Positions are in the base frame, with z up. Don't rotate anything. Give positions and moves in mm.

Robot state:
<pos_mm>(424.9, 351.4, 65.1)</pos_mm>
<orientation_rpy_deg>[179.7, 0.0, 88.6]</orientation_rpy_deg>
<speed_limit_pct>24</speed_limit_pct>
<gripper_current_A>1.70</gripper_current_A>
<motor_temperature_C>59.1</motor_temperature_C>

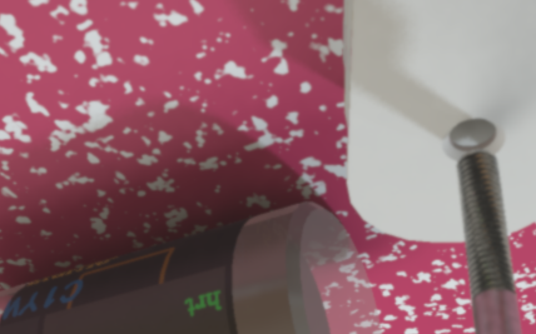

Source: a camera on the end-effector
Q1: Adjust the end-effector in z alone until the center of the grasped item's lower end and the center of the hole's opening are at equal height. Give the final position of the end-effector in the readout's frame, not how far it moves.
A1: (424.9, 351.4, 60.8)
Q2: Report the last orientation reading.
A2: [179.7, 0.0, 88.6]
